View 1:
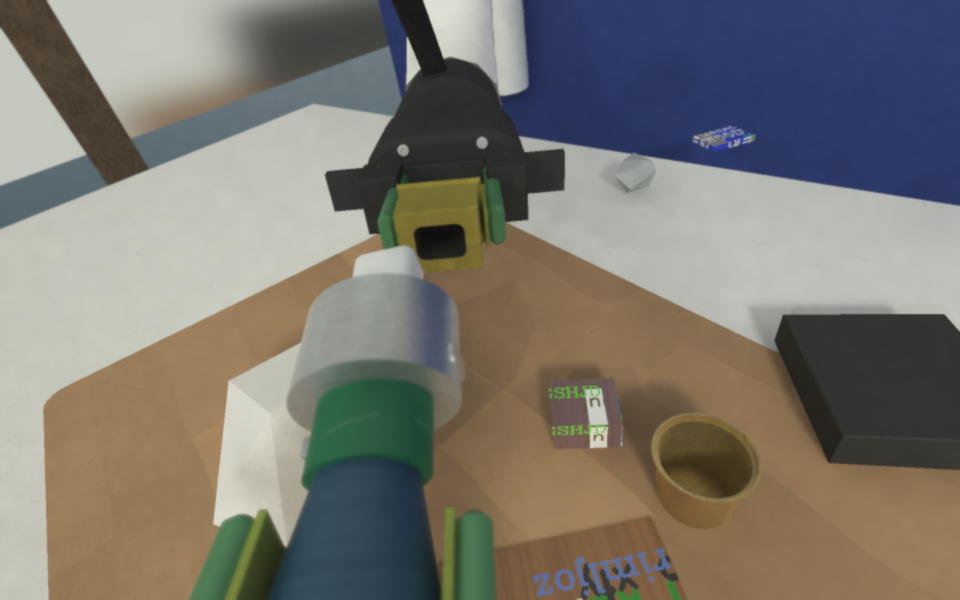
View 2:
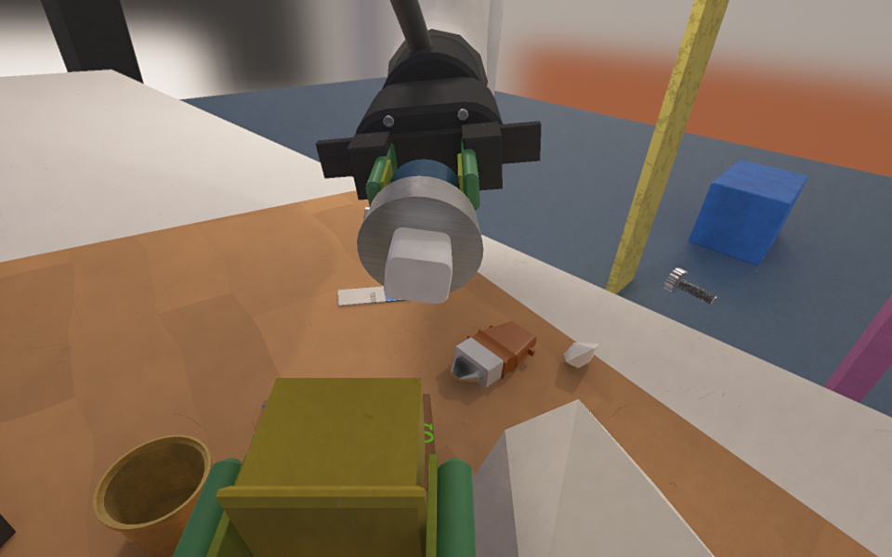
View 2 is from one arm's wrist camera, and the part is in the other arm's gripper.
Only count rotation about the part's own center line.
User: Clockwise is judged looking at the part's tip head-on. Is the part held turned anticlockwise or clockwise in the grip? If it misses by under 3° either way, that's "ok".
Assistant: Clockwise

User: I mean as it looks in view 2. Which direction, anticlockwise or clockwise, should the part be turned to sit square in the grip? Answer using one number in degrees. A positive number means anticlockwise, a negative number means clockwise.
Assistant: 13.5

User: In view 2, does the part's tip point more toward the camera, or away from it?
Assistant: Toward

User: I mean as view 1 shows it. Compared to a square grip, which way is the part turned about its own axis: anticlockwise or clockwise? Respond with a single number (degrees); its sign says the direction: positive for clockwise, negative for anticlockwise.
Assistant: -13.5
